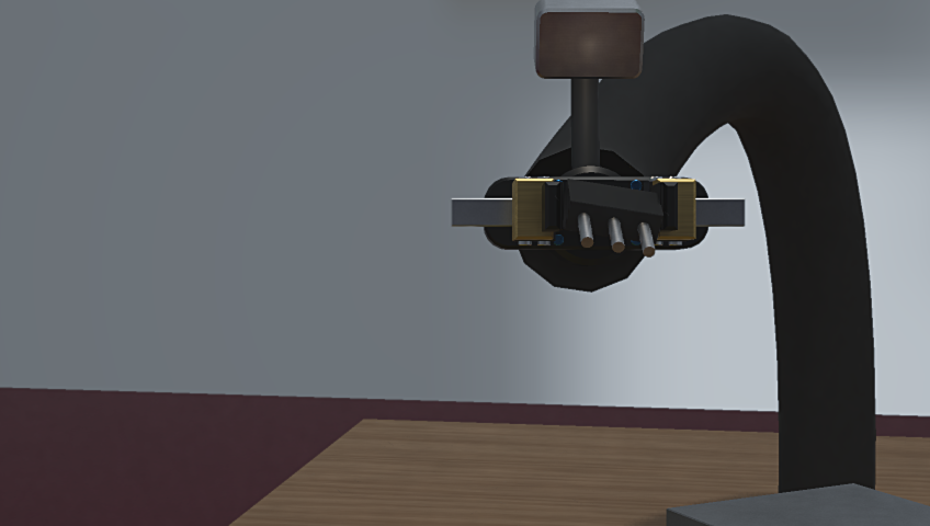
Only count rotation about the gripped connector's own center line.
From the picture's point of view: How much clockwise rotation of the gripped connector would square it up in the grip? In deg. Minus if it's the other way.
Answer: -10

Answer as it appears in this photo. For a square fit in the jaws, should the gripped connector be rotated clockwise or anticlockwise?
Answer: anticlockwise
